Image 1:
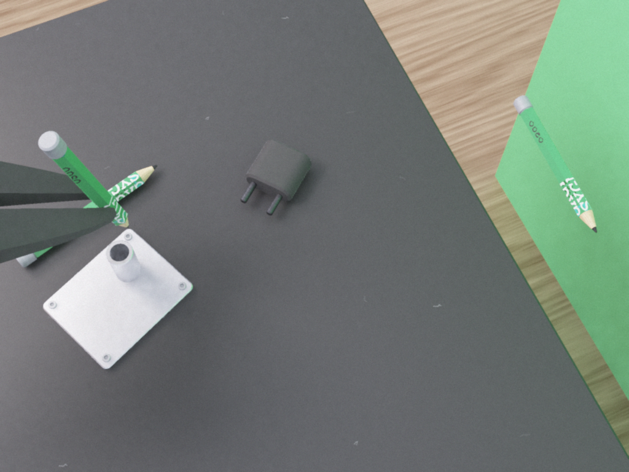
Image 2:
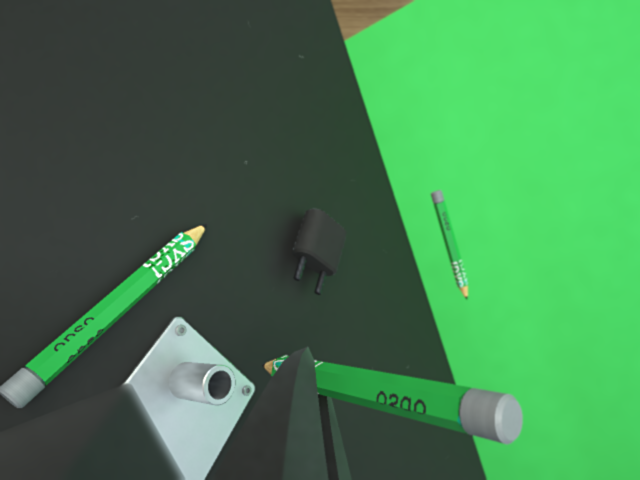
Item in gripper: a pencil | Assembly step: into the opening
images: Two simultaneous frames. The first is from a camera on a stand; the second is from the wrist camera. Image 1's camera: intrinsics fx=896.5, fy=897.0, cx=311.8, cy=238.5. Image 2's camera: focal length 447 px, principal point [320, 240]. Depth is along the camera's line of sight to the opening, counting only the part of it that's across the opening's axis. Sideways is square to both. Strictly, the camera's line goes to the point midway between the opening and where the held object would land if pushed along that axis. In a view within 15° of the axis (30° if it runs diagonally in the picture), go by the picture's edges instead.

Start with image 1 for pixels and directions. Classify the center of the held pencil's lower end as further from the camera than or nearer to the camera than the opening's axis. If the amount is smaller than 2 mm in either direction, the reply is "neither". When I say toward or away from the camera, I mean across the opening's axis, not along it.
further
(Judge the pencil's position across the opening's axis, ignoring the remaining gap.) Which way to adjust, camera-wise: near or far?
Near.
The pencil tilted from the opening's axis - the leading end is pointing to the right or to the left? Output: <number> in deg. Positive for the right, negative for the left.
9
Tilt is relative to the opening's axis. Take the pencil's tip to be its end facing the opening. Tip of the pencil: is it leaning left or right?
Right.
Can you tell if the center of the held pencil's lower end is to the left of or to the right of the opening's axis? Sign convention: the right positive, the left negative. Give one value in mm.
11
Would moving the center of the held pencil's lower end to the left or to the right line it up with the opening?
left
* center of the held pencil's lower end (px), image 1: [128, 227]
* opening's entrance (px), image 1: [119, 252]
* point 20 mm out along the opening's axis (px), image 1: [112, 238]
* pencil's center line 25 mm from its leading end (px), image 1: [112, 209]
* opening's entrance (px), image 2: [220, 384]
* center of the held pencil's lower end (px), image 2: [263, 365]
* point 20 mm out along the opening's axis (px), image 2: [249, 388]
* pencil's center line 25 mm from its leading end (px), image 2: [298, 372]
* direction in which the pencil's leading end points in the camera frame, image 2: [-0.61, 0.11, 0.78]
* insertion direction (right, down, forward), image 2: [-0.73, 0.14, 0.67]
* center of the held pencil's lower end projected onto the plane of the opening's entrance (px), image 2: [235, 363]
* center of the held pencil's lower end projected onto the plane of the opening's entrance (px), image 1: [134, 240]
